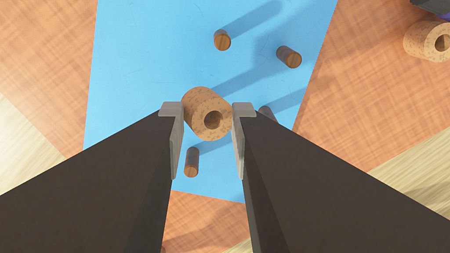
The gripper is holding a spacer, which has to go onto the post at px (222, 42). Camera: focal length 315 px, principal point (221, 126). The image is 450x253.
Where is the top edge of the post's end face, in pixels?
(222, 35)
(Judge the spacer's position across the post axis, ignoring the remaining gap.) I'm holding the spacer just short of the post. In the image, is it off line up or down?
down
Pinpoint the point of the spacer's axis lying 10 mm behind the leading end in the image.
(207, 114)
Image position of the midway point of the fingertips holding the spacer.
(207, 118)
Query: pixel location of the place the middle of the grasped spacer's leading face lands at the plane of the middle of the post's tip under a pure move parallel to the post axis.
(199, 103)
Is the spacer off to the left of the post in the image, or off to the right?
It's off to the left.
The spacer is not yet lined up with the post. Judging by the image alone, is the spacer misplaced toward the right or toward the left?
Toward the left
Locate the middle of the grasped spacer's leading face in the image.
(199, 106)
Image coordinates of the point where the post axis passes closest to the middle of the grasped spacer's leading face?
(223, 43)
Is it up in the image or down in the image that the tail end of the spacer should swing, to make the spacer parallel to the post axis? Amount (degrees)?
2 degrees up
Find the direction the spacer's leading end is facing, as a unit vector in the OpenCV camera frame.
[-0.39, -0.37, 0.84]
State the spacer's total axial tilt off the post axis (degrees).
21
